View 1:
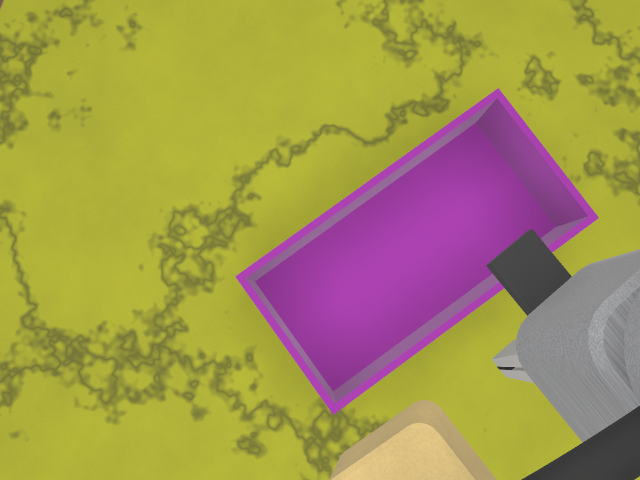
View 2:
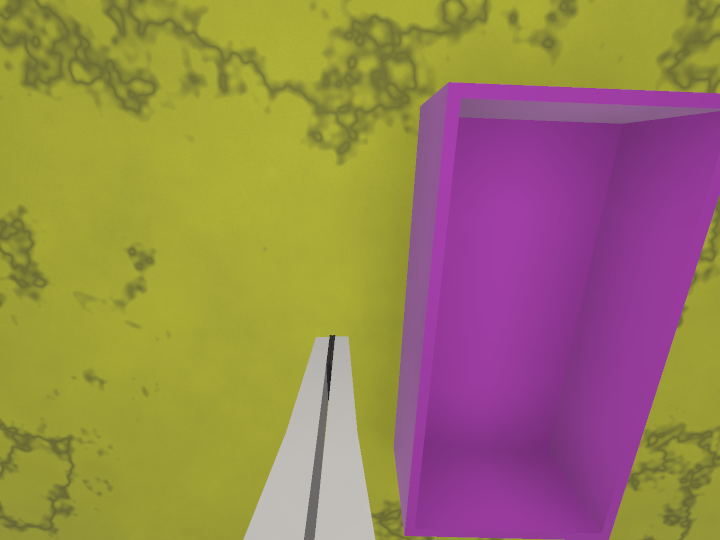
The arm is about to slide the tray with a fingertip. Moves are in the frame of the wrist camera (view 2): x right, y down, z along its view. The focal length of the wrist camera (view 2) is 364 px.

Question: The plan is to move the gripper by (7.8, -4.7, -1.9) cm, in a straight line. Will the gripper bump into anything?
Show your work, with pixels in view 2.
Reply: Path of the gripper's tip: (333, 351) to (573, 218)
Height above the table: 4.2 cm to 4.7 cm
After 3.1 cm, a finger hits the tray at (423, 341).
Answer: Yes.
